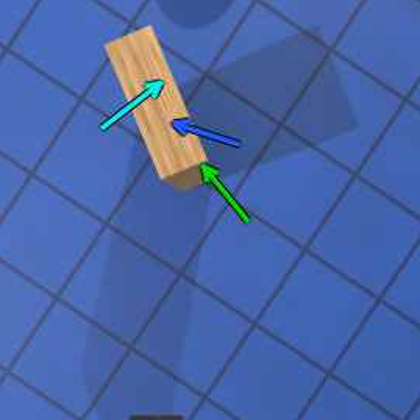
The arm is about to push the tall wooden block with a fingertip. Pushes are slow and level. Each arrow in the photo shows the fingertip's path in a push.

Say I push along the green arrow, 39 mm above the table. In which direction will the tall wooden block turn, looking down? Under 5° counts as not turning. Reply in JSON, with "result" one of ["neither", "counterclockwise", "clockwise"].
{"result": "neither"}
